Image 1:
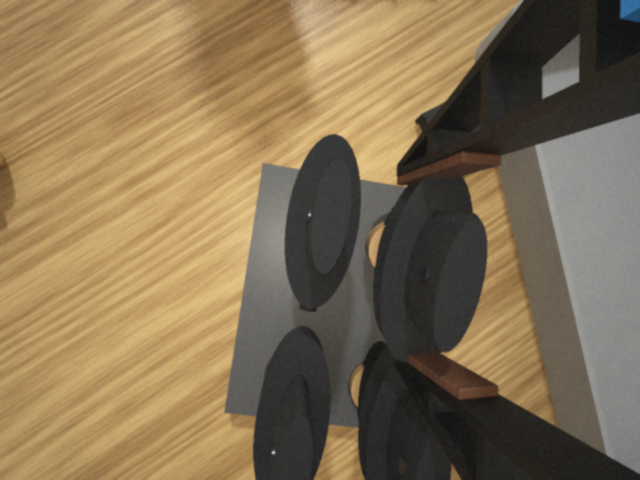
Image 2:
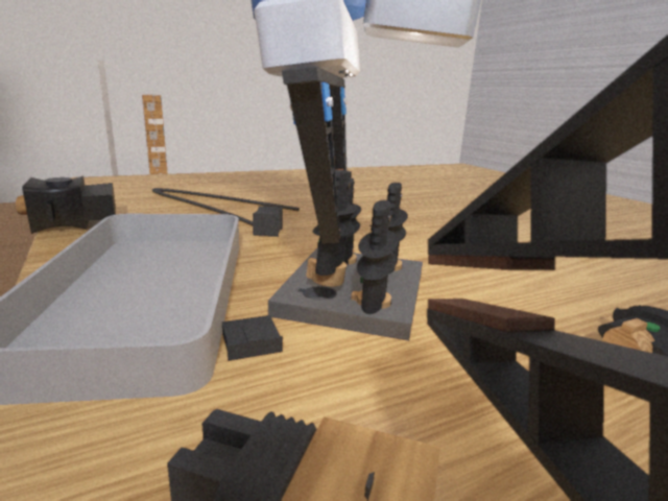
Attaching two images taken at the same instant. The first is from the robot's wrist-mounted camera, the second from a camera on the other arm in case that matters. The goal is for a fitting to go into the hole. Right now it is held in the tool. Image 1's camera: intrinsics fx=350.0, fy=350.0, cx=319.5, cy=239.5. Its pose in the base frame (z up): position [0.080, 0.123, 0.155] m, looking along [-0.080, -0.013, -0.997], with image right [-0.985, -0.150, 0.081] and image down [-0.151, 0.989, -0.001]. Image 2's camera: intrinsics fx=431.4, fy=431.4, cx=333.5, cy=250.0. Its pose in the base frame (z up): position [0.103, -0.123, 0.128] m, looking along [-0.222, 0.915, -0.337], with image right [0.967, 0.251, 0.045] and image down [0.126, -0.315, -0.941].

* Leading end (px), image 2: (327, 280)
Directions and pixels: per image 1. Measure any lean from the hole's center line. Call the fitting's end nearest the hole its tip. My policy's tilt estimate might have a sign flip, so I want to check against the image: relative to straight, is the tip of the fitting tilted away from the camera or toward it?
The tip is tilted away from the camera.
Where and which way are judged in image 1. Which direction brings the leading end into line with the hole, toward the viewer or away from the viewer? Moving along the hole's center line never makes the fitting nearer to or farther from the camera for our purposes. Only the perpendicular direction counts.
Away
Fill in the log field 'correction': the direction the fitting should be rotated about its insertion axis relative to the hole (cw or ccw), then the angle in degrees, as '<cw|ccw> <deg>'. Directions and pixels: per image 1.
ccw 2.6
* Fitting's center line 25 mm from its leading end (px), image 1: (406, 255)
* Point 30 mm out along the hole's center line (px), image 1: (423, 238)
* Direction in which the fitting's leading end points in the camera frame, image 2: [-0.13, 0.96, 0.24]
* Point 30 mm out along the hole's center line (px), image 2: (321, 247)
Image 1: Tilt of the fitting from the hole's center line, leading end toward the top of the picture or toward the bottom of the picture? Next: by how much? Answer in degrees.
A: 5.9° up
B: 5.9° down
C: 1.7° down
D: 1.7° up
A
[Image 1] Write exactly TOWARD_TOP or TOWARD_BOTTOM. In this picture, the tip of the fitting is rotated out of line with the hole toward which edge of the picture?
TOWARD_TOP
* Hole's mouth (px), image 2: (319, 292)
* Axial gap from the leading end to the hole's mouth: 7 mm
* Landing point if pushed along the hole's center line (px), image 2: (327, 290)
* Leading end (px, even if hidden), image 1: (390, 246)
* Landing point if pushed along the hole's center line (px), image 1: (385, 246)
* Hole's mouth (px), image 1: (396, 238)
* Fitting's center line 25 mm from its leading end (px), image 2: (332, 242)
